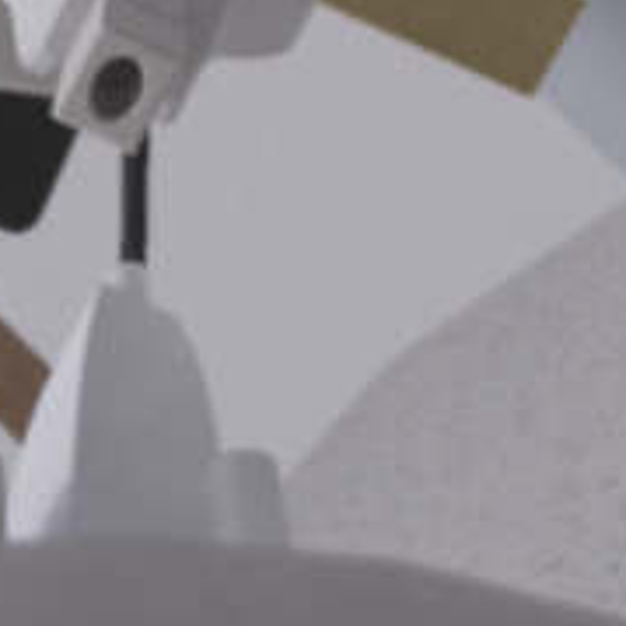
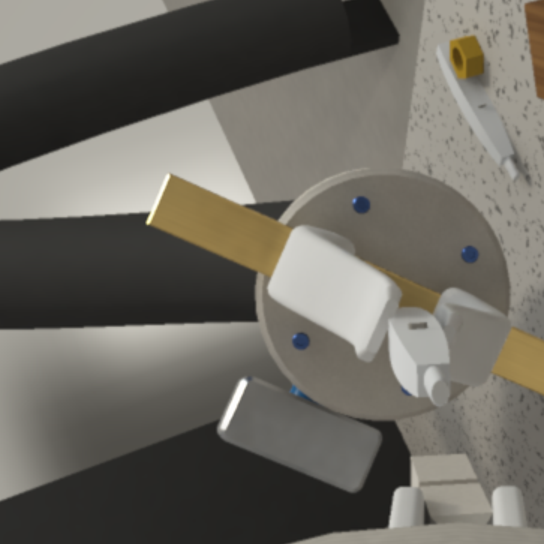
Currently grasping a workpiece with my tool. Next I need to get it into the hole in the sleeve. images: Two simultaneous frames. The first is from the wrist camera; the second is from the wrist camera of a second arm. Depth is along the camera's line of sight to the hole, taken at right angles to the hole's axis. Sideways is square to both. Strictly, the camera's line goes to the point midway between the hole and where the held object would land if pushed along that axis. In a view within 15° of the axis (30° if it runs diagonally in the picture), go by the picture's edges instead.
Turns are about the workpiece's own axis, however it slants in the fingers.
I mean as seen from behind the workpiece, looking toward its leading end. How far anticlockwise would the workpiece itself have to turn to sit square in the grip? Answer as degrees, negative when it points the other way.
27
